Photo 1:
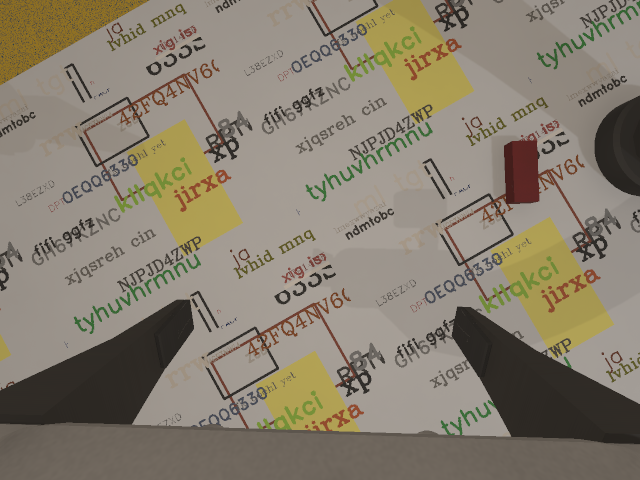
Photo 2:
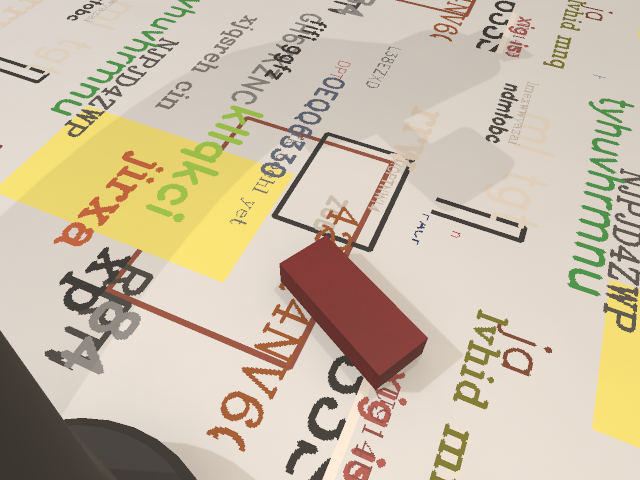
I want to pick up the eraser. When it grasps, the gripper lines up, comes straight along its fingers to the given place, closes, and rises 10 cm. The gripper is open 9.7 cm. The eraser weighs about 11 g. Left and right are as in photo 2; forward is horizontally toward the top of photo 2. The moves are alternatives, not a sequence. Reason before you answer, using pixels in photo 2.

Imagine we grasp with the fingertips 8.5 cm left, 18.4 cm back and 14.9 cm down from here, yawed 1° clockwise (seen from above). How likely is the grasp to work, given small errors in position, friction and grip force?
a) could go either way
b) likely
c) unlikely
Open fingertips: (230, 382) and (457, 248)
Their height above the table: 0.9 cm
Way in: clear.
The fingers overlap it by 0.6 cm from their tips.
Width at the pads: 2.2 cm
Once gripped, the pads press on it head-on.
Weight: about 11 g
Center of mass: (349, 307)
The pads can hold that.
Answer: b

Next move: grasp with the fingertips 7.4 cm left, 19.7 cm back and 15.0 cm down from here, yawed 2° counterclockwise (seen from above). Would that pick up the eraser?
Open fingertips: (269, 435) and (486, 274)
Their height above the table: 0.8 cm
Way in: clear.
The fingers overlap it by 0.7 cm from their tips.
Width at the pads: 2.1 cm
Once gripped, the pads press on it head-on.
Weight: about 11 g
Center of mass: (349, 307)
The pads can hold that.
Answer: Yes
